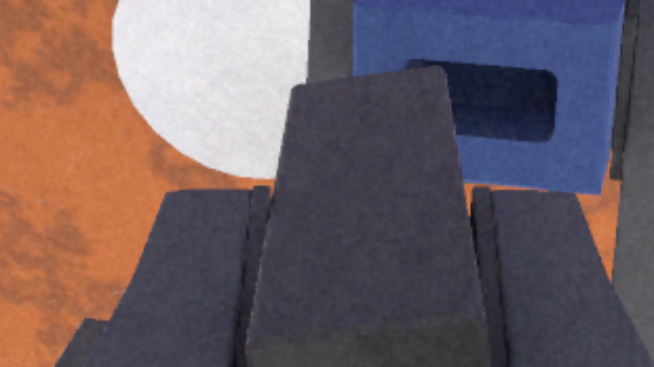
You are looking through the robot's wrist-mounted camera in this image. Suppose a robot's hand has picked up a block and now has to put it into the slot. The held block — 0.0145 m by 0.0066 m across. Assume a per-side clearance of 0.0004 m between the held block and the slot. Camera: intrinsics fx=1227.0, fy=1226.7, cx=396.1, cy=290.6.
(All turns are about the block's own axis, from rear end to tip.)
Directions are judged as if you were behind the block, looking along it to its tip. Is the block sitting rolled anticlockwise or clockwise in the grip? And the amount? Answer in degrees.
8.3 degrees anticlockwise

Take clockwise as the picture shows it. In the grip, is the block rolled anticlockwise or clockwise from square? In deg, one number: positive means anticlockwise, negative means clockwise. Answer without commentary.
8.3

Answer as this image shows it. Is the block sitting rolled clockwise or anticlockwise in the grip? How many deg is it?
8.3 degrees anticlockwise

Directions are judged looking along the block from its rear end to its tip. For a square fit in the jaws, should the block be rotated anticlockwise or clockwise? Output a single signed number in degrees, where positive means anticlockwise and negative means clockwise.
-8.3
